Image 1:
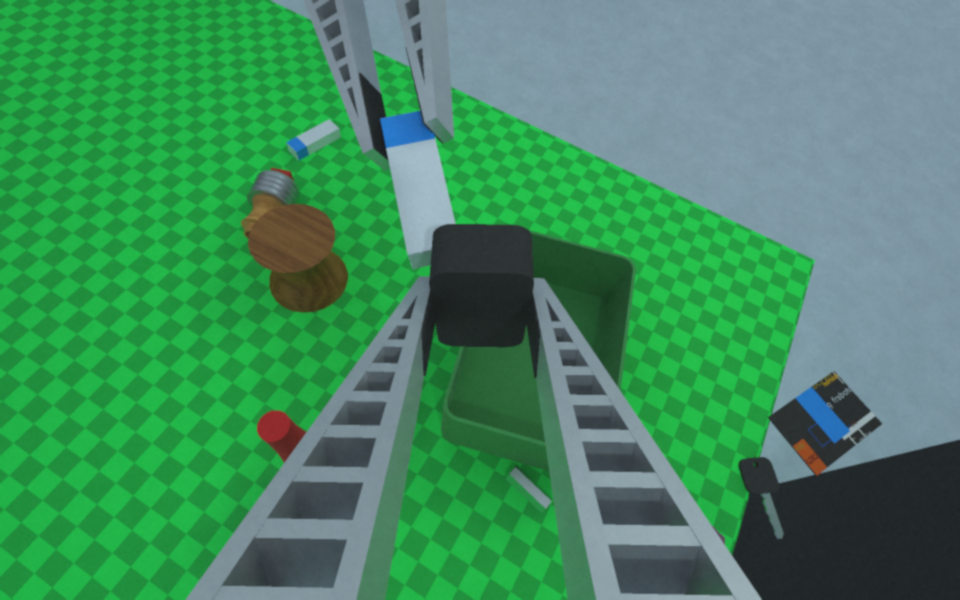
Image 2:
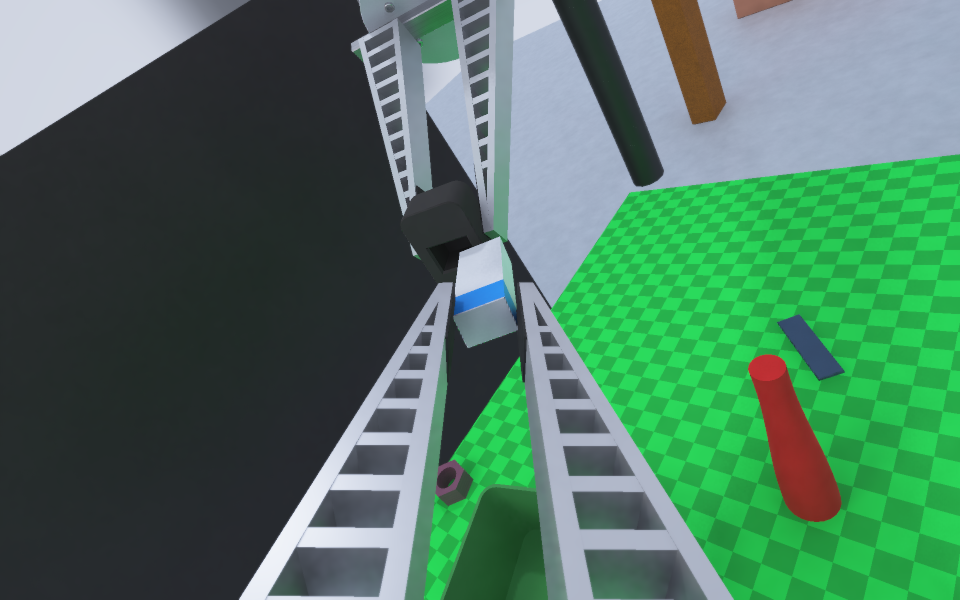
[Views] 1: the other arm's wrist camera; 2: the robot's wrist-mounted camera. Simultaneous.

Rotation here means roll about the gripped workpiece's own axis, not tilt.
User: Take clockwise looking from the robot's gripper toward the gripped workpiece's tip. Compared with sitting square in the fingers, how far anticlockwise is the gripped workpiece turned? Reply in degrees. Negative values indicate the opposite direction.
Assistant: 23
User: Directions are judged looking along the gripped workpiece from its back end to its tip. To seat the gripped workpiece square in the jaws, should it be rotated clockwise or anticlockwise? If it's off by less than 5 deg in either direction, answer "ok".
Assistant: Clockwise
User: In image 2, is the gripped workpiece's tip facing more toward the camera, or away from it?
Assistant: Away
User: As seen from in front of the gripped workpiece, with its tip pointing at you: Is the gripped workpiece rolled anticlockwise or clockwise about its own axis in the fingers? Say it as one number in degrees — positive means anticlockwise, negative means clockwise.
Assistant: -23
